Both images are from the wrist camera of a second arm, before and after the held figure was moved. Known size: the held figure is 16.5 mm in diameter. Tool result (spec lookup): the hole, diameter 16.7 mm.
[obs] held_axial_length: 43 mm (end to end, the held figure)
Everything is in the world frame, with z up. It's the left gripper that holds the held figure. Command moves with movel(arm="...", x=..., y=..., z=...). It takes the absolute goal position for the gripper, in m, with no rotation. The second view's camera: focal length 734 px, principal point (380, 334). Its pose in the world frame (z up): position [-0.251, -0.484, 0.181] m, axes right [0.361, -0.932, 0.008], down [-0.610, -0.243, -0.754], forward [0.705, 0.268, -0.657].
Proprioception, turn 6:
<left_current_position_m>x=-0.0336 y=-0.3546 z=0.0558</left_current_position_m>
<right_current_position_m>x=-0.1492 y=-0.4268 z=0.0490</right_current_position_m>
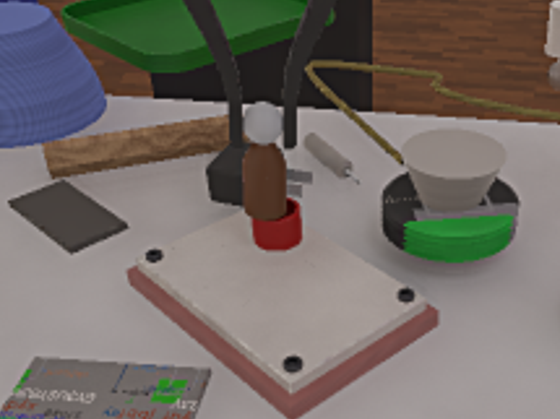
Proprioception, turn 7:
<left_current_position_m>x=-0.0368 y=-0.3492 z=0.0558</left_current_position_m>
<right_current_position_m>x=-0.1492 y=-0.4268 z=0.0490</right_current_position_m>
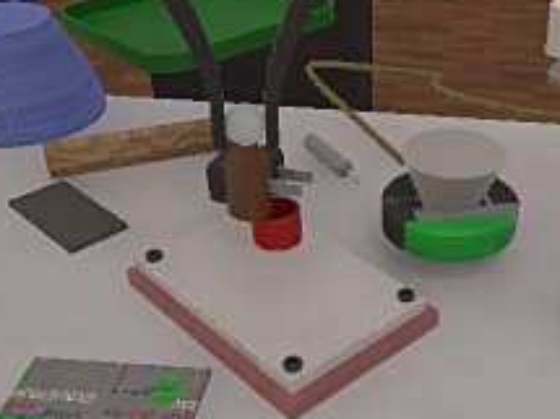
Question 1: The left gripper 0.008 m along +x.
movel(arm="left", x=-0.0288, y=-0.3492, z=0.0558)
